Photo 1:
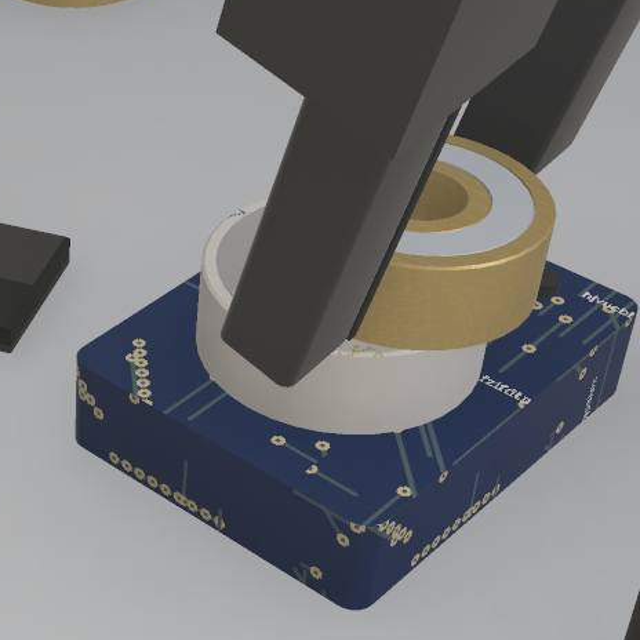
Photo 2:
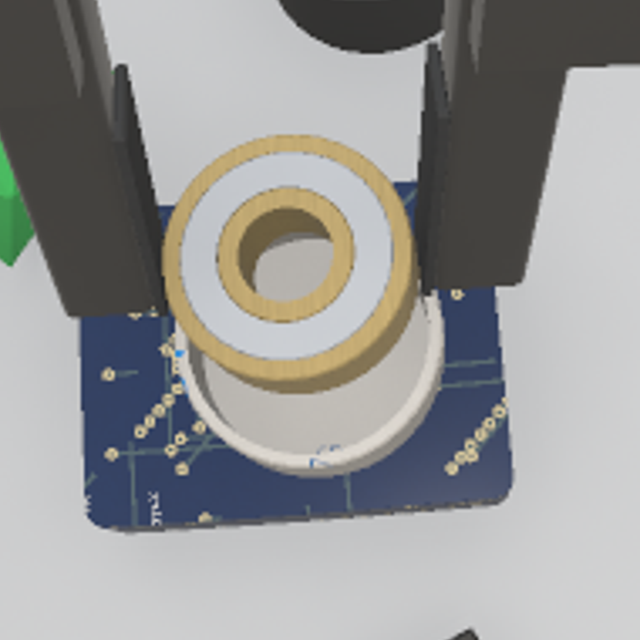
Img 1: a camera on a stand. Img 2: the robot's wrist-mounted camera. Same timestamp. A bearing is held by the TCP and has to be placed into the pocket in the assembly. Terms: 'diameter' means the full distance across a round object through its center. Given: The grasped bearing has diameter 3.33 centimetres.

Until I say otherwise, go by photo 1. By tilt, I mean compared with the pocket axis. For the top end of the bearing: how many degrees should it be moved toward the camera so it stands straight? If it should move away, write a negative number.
+2°
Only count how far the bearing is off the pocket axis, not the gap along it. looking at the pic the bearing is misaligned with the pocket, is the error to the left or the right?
to the right
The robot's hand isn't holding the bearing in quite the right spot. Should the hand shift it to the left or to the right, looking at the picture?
It should shift it to the left.
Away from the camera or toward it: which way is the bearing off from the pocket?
toward
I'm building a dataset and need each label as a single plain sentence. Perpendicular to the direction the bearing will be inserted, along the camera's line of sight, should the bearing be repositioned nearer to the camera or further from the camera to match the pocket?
It should be repositioned further from the camera.
